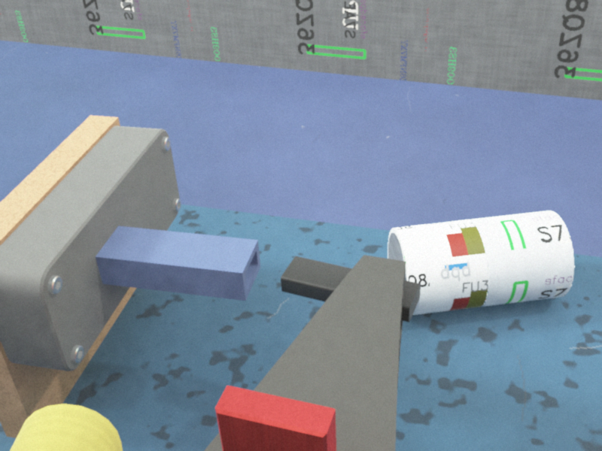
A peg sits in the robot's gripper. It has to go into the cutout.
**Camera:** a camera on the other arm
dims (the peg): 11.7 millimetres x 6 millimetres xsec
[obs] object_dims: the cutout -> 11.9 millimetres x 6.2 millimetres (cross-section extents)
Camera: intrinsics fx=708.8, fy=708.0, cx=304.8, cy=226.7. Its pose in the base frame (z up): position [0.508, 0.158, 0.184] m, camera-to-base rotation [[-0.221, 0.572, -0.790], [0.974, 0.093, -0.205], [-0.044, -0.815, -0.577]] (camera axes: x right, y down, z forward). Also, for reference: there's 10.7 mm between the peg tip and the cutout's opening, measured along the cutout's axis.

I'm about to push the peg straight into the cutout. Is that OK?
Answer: Not yet. Swing the peg's rear end 6° up in the image and 8° away from the camera, pivoting on its tip. Shift the peg 3.7 mm toward the camera. Then slide it straight in.

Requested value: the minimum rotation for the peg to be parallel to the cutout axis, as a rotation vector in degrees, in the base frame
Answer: [0, 0, 10]

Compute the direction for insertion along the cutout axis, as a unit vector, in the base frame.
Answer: [0.00, -1.00, 0.00]

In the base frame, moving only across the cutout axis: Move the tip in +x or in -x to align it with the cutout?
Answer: +x

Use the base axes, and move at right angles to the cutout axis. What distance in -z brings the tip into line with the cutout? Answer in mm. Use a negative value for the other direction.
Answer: -2.3

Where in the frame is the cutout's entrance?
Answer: (251,269)

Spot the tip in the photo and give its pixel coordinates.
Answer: (289,273)

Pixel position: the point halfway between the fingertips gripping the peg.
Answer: (384,284)

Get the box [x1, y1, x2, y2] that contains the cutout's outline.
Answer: [245, 249, 258, 290]

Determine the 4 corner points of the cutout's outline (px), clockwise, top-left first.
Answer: (256,249), (258,265), (247,290), (245,274)

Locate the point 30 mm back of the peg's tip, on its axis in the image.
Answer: (383,295)

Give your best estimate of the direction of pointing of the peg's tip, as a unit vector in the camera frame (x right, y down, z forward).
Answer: [-0.92, -0.19, 0.34]

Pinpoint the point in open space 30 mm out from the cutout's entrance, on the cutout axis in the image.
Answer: (350,280)

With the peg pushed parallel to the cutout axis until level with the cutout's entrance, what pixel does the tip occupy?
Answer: (255,269)

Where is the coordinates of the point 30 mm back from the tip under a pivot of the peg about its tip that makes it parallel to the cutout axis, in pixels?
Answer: (387,284)

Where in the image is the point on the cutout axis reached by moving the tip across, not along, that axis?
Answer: (286,273)
